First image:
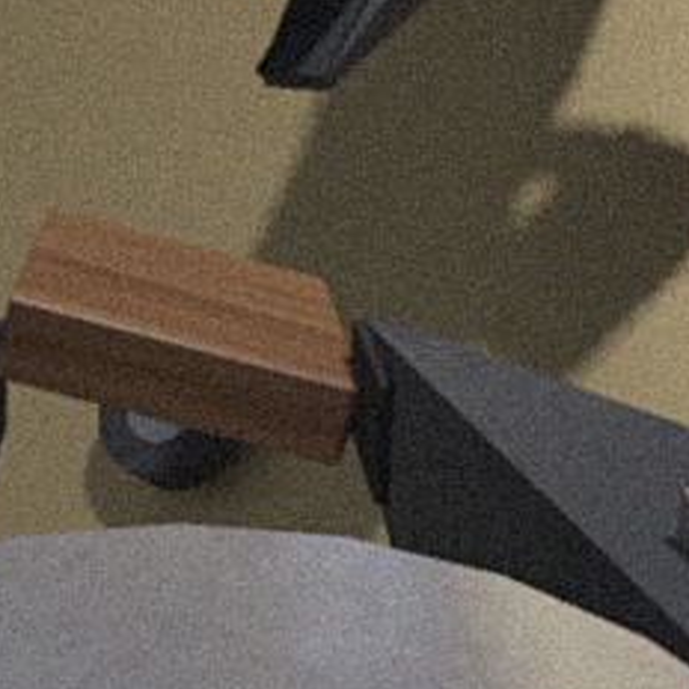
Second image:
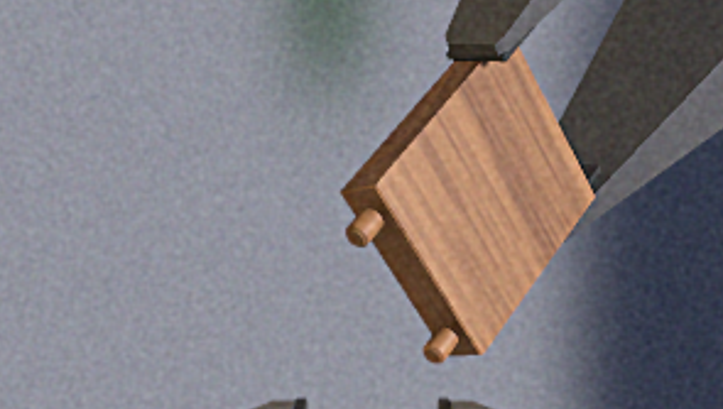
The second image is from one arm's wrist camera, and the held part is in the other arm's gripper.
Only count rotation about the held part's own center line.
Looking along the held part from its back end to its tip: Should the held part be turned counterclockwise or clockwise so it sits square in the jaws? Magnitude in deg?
16 deg counterclockwise
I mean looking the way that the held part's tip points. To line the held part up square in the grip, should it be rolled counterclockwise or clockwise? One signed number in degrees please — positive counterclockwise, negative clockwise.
16
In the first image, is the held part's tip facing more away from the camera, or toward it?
Away
